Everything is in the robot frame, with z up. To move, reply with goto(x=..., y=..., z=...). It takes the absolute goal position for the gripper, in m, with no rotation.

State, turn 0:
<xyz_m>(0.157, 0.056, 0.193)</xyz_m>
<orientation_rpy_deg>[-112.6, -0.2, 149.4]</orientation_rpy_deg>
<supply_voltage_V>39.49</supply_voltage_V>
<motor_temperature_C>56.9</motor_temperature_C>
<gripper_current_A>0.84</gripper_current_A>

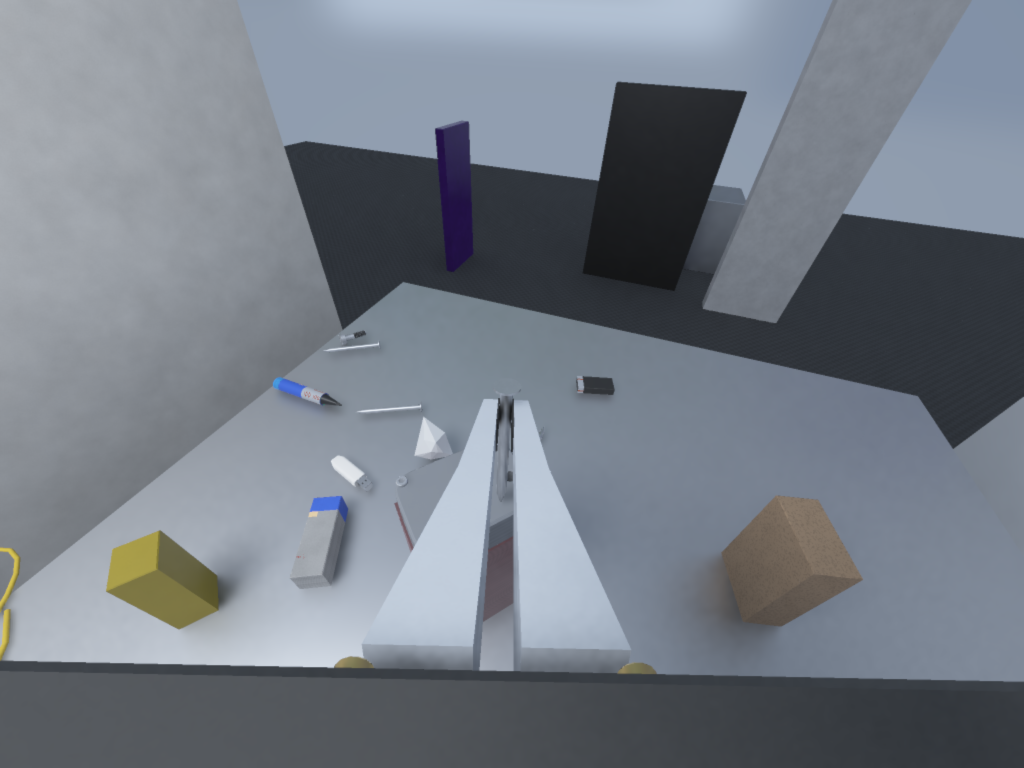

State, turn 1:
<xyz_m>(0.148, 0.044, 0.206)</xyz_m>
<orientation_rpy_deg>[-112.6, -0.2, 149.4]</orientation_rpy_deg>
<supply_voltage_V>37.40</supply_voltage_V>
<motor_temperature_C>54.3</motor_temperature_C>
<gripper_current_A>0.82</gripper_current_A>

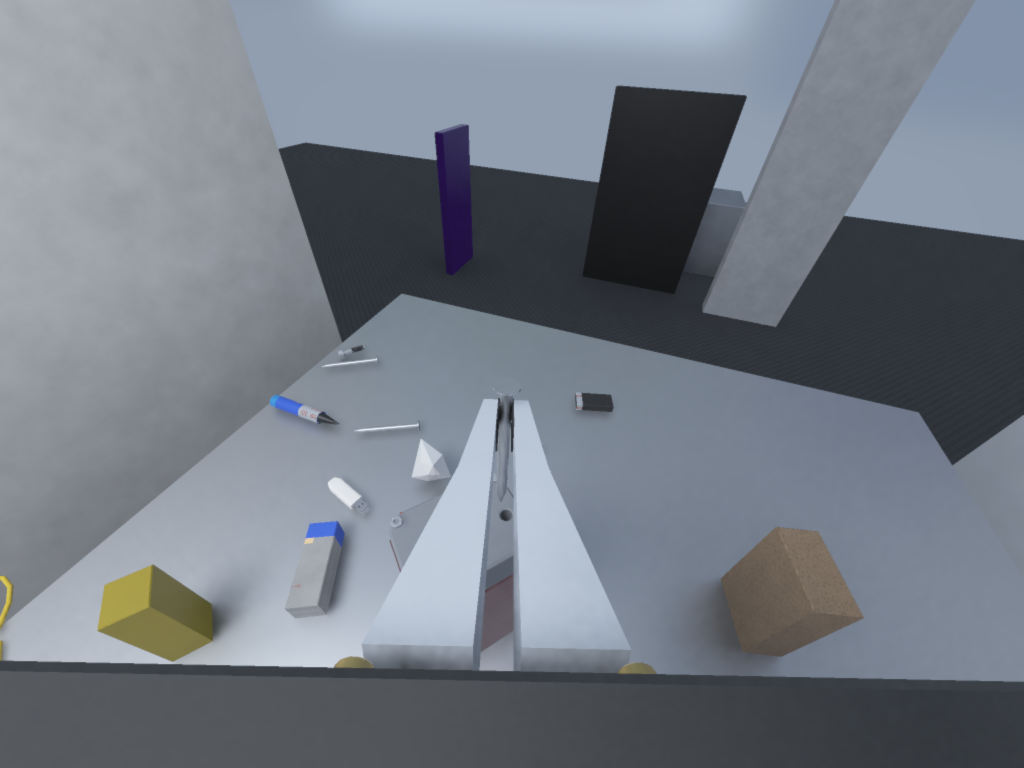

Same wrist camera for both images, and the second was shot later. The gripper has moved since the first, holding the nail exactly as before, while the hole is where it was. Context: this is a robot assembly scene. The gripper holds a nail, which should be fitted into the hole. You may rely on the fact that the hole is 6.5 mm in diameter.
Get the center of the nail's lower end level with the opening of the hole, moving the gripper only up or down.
goto(x=0.148, y=0.044, z=0.190)
